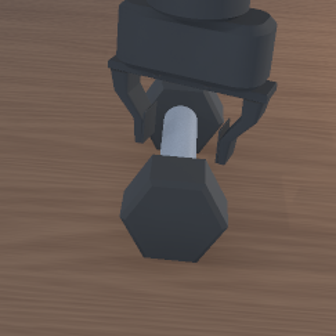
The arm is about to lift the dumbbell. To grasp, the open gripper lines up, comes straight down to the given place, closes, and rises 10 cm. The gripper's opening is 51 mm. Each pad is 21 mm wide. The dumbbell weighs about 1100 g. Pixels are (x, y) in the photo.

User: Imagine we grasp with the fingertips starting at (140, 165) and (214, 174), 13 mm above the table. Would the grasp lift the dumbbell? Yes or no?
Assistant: Yes
